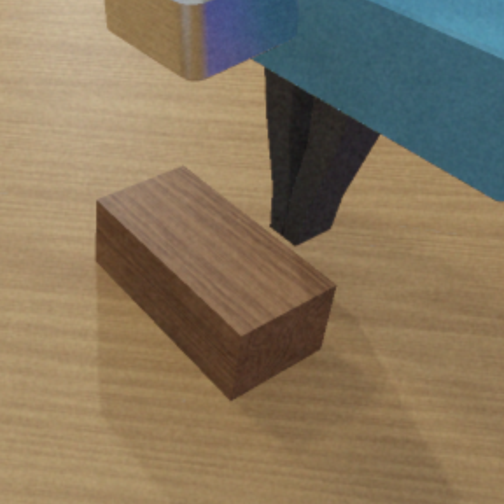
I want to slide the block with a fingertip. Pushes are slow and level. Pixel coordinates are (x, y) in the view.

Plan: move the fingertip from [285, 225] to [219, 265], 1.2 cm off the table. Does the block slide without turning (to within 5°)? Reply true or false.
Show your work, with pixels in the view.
In the view, it goes mostly left.
The center of mass is at [204, 271]. Projected to the push's height, it's at [204, 276].
The push's line passes through the center of mass.
Pushing left, through the center of mass, slides it with almost no turn.
Answer: true
